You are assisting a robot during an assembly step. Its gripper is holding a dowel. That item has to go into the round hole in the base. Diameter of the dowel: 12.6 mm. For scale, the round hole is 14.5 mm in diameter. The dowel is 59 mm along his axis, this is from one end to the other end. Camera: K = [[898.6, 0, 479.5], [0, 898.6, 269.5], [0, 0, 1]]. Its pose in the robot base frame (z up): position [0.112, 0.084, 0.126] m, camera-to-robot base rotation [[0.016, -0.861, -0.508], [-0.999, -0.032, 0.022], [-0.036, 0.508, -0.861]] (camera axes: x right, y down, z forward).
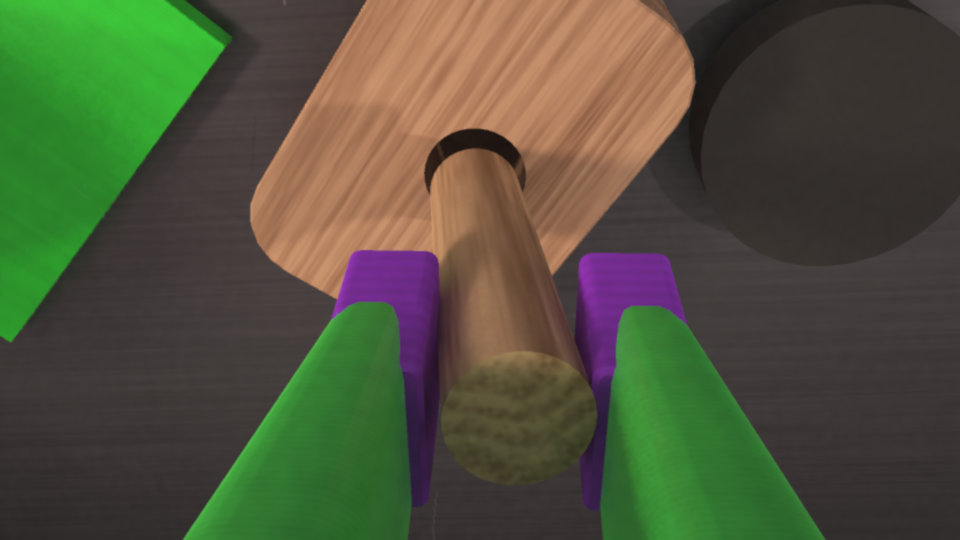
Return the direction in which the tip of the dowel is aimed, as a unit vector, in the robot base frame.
[-0.13, 0.10, -0.99]

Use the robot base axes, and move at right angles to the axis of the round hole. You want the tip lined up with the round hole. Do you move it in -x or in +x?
+x

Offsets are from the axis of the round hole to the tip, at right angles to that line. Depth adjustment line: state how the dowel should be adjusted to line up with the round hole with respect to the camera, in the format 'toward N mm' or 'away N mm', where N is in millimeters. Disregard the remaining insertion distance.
toward 1.3 mm

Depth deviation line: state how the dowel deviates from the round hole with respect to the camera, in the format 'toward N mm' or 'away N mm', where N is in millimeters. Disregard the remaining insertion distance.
away 1.3 mm

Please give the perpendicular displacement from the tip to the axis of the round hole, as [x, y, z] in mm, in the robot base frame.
[1.4, 0.1, 0.0]

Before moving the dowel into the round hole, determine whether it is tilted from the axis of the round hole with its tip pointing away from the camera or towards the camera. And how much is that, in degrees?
Away, 8.0 degrees

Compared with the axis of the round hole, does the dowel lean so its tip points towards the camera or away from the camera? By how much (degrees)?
Away, 8.0 degrees

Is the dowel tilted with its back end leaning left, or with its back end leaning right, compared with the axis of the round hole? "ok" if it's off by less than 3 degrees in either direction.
Right

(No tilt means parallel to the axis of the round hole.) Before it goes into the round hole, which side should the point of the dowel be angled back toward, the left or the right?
It should be angled back toward the right.

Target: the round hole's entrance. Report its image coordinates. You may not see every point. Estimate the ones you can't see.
(475, 176)

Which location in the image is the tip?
(474, 192)

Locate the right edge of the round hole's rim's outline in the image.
(525, 181)

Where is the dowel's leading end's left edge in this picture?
(430, 188)

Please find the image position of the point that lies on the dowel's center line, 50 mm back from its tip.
(508, 365)

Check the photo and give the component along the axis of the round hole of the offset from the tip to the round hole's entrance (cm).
0.23 cm

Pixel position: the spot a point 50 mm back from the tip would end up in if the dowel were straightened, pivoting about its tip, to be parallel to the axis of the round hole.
(453, 425)

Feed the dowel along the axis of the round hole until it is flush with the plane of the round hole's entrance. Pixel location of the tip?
(475, 184)
